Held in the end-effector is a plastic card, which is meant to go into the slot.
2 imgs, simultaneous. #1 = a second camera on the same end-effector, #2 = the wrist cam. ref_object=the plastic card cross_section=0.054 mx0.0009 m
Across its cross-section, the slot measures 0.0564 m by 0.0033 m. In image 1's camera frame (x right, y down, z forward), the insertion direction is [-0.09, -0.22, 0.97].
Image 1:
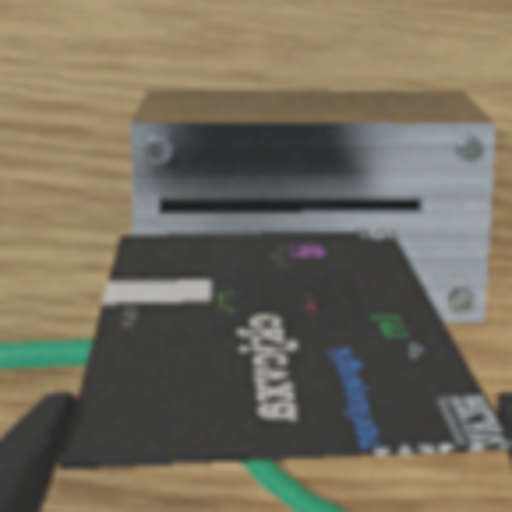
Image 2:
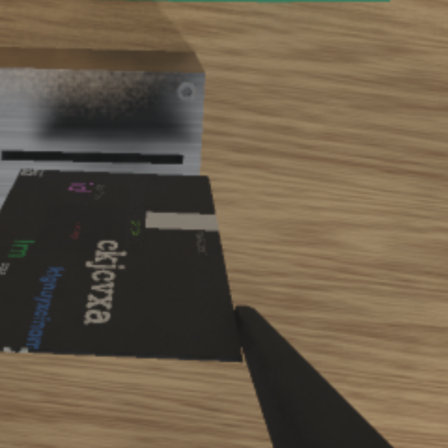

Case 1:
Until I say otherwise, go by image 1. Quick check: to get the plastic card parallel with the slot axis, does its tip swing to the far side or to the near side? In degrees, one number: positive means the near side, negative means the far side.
1
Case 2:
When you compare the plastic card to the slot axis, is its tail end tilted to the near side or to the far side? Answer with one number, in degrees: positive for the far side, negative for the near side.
-1
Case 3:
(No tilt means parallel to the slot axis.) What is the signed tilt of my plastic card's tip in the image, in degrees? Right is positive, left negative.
-2°
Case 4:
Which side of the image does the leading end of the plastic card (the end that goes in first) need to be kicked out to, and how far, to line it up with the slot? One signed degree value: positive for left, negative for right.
-2°
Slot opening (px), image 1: [291, 205]
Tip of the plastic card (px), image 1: [258, 234]
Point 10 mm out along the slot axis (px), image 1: [293, 220]
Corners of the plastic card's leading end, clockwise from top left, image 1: [127, 234], [385, 229], [385, 233], [127, 238]
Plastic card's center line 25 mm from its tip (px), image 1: [265, 278]
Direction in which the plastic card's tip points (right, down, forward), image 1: [-0.13, -0.20, 0.97]
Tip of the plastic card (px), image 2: [114, 173]
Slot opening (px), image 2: [92, 157]
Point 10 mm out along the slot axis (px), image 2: [90, 168]
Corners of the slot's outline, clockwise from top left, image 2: [0, 150], [183, 154], [183, 164], [1, 160]
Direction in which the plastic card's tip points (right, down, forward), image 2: [0.04, -0.28, 0.96]
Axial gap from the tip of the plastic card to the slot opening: 16.2 mm
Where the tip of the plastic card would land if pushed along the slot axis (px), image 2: [115, 155]
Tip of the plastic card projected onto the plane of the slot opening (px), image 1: [257, 209]
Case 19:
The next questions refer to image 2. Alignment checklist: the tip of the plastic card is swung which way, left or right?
right
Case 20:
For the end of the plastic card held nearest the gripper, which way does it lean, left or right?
left
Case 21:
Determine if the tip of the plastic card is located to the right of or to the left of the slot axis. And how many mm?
7.1 mm right
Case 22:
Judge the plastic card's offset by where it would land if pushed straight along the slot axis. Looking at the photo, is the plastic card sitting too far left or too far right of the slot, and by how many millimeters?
Too far right, 7.1 mm
